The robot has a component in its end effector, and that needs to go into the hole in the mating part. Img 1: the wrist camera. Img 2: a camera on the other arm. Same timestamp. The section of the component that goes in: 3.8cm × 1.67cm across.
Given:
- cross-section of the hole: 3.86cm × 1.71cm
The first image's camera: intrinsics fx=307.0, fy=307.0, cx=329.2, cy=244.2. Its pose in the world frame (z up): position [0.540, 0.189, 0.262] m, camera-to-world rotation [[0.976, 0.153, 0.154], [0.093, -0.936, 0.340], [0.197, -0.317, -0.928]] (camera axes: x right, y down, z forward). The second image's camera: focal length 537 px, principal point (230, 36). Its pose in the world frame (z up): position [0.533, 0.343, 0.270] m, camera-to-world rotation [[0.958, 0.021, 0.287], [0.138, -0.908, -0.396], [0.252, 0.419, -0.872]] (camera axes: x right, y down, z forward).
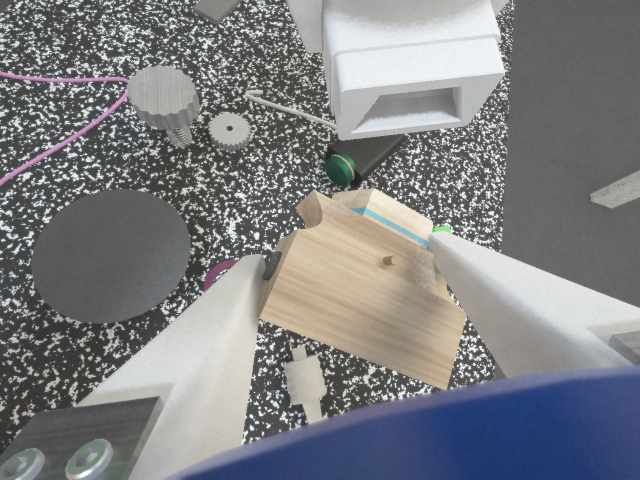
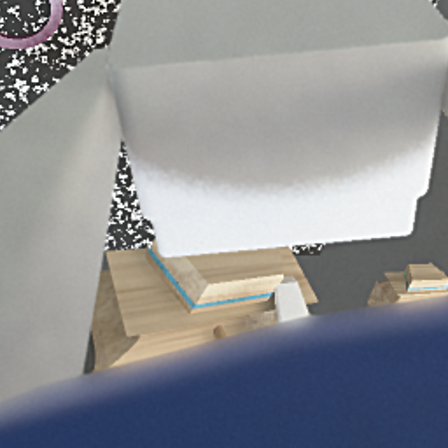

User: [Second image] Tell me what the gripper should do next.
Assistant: Swing the component's rear end 29° right and 3° farther from the camera, pivoting on its leading end. Turn it 21° counterclockwise, as seen from its rear end. Move the component 11 mm right and 9 mm closer to the camera. Then slide it straight in.

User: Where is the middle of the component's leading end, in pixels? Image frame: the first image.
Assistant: (391, 210)

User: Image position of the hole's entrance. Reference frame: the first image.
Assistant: (412, 110)

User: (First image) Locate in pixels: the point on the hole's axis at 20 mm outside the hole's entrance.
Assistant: (424, 165)

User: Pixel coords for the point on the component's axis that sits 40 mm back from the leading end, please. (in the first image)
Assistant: (350, 323)

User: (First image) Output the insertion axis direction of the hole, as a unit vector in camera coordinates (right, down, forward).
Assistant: [-0.13, -0.97, 0.22]

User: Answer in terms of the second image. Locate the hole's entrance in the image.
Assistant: (277, 193)

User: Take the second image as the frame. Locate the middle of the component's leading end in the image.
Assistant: (235, 251)

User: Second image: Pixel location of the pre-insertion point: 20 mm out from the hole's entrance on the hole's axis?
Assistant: (280, 253)

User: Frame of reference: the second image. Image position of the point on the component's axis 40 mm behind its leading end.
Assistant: (178, 339)

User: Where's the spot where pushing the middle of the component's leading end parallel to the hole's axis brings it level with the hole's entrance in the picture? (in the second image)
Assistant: (226, 165)

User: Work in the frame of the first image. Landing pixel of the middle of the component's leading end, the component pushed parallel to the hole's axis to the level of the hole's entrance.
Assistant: (377, 131)

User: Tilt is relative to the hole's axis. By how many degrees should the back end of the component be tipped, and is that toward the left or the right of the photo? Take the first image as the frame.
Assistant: 27°, toward the right.

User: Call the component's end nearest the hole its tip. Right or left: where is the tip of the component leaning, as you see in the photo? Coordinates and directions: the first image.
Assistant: right
